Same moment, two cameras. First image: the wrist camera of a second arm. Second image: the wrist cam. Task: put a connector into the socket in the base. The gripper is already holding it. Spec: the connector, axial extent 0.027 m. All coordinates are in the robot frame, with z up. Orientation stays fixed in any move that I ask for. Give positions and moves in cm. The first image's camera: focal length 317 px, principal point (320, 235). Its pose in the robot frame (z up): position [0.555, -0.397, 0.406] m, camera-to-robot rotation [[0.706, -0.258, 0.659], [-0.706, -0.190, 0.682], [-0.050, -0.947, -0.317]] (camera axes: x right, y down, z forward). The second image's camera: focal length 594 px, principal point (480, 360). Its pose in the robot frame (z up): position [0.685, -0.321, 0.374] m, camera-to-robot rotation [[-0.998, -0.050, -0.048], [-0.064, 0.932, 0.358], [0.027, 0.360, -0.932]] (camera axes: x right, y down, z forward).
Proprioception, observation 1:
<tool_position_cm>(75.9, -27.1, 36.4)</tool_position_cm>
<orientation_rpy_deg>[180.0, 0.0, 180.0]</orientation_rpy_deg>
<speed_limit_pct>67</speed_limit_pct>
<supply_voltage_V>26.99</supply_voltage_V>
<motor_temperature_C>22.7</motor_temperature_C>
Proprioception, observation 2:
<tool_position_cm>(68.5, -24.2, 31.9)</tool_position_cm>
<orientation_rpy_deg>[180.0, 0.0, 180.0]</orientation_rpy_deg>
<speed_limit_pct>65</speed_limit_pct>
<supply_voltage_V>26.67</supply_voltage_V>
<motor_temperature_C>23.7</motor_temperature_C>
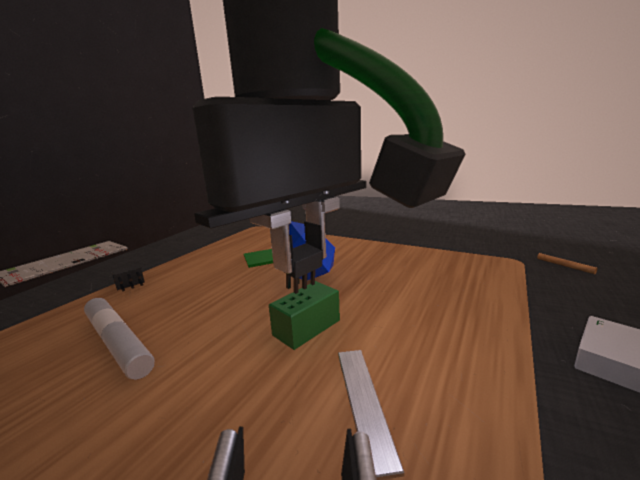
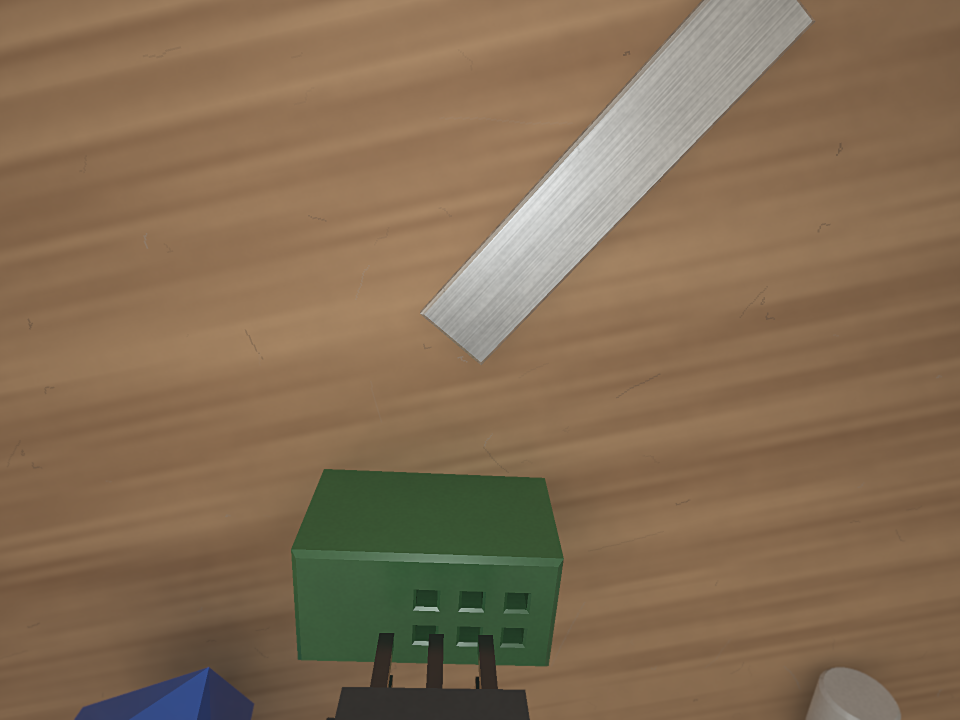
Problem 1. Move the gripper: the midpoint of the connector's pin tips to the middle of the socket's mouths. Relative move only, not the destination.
(-0.6, 0.0, -0.9)

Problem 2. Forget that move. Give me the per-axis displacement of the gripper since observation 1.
(-7.4, 2.9, -4.5)
